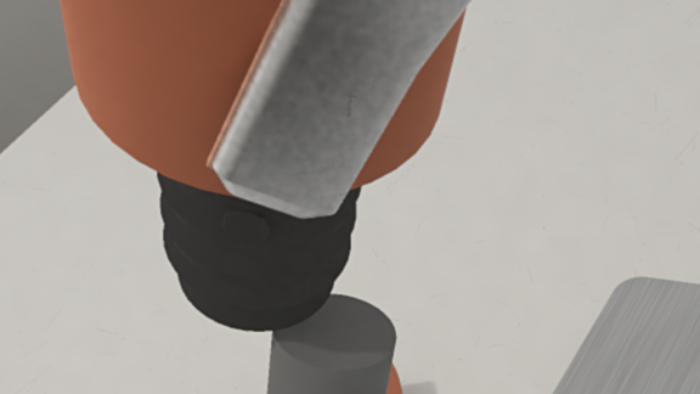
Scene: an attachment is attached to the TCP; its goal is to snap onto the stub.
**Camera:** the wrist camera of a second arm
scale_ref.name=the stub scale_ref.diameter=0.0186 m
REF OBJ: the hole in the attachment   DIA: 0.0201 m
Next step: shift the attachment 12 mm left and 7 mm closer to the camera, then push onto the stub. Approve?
No. That move goes the wrong way. Swing the attachment's rear end 18 degrees farther from the camera, pivoting on its leading end. Move the attachment 12 mm right and 7 mm closer to the camera. Then guide it straight on.
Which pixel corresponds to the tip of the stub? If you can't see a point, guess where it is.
(335, 329)
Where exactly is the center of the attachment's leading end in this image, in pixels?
(258, 268)
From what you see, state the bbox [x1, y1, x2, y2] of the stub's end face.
[272, 293, 396, 370]
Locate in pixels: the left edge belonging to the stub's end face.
(272, 323)
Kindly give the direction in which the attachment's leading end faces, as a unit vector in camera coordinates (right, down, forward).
[-0.20, 0.58, 0.79]
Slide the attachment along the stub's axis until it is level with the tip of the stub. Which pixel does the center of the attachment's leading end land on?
(256, 295)
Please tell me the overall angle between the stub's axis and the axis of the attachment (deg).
18
